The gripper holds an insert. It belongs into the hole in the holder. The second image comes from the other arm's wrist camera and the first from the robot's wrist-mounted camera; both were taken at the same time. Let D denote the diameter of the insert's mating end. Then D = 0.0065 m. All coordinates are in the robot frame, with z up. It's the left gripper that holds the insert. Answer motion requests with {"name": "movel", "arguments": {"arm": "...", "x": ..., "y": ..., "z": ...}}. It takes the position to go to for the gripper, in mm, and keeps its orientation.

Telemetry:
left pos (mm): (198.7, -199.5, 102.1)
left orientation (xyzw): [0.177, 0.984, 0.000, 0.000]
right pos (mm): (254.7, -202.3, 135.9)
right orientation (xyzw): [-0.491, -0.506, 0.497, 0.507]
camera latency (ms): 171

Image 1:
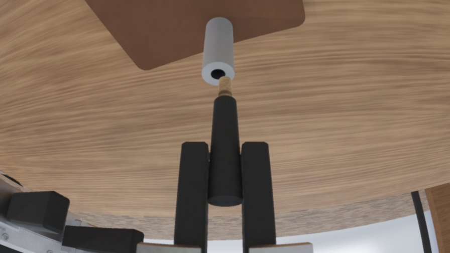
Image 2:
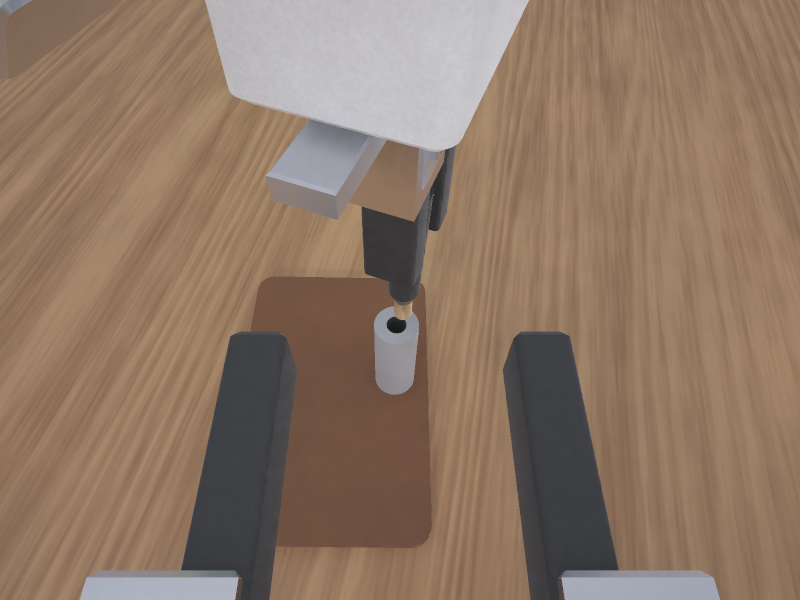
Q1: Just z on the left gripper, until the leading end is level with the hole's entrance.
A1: {"name": "movel", "arguments": {"arm": "left", "x": 198.7, "y": -199.5, "z": 98.5}}
